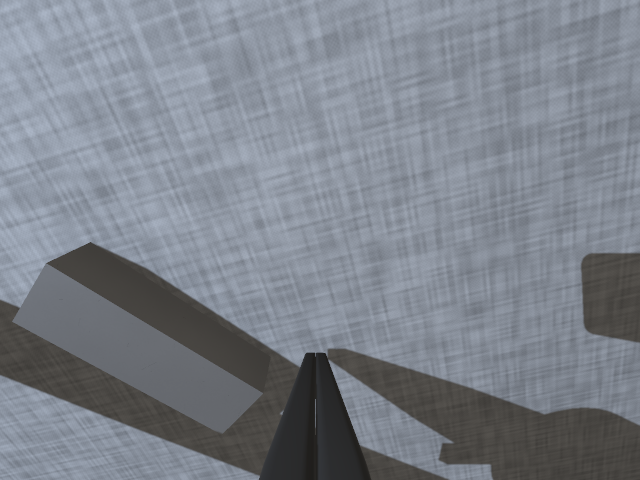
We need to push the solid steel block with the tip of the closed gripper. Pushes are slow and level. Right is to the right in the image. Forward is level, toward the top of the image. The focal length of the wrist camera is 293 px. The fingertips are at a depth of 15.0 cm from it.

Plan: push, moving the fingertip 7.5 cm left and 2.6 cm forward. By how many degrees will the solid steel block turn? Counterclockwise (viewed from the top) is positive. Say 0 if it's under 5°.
0

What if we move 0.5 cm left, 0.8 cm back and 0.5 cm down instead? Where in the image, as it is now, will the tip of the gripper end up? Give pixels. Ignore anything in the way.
(306, 361)
